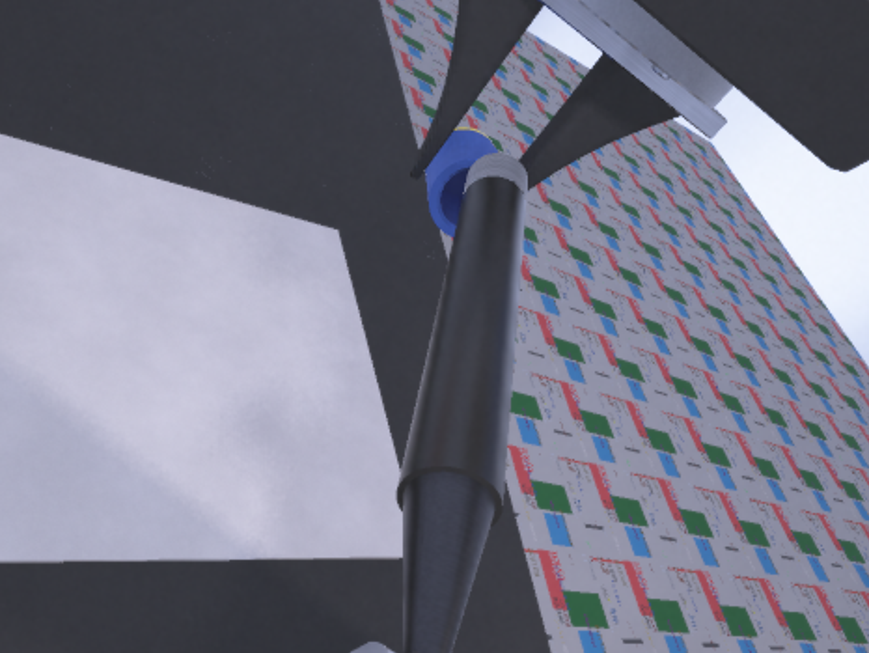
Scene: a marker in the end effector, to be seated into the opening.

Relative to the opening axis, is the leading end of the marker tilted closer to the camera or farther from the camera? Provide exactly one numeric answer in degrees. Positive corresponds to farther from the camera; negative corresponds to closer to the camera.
-4.9

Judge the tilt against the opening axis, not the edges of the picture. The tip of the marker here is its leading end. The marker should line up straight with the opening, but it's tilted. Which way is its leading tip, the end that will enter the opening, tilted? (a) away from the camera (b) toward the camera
b

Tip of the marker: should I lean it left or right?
Left.

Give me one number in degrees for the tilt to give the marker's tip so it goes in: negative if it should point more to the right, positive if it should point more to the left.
+12.3°

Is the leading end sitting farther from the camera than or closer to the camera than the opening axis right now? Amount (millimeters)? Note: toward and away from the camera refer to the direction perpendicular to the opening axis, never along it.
Closer, 3.5 mm

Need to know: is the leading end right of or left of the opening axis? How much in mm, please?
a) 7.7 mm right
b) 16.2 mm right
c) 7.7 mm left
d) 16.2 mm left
a

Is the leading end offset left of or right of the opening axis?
Right
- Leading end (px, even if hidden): (497, 180)
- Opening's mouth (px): (471, 201)
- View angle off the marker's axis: 26.1 degrees
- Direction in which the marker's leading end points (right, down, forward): [0.15, -0.63, 0.76]
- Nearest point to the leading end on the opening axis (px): (471, 203)
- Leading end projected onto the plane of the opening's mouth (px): (496, 178)
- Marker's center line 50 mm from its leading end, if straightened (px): (528, 262)
